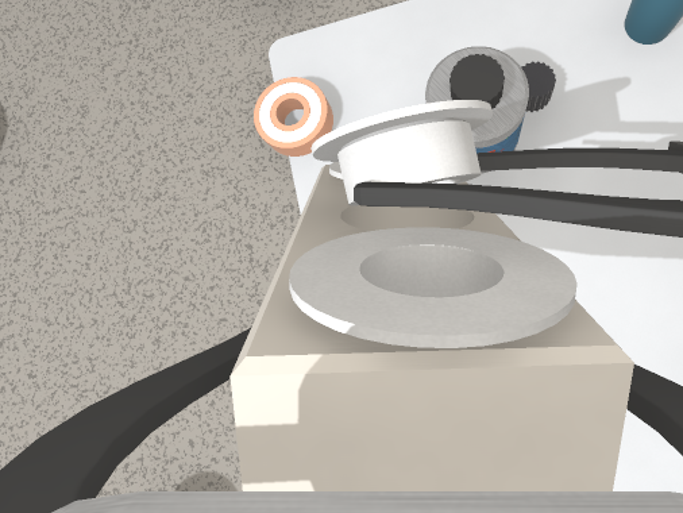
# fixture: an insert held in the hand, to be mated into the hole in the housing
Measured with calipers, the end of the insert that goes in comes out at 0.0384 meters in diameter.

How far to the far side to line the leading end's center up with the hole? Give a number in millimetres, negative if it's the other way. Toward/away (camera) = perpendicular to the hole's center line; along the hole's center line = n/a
0.7
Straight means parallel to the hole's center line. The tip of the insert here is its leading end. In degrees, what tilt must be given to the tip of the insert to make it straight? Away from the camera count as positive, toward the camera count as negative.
+17°
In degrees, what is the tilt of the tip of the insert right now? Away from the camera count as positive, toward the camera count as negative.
-17°
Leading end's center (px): (414, 190)
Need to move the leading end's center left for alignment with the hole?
Yes
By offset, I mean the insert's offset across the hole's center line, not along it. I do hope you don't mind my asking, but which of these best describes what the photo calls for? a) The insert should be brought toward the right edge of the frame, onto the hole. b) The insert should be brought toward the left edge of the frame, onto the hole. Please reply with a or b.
b
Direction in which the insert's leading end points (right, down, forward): [0.22, 0.98, 0.01]
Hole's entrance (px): (407, 214)
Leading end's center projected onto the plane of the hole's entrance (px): (414, 215)
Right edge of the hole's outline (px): (473, 215)
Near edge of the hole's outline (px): (406, 234)
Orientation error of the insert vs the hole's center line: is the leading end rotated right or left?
Right
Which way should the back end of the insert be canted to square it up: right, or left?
It should be canted right.
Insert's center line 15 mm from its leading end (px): (403, 139)
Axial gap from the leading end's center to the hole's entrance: 7.3 mm
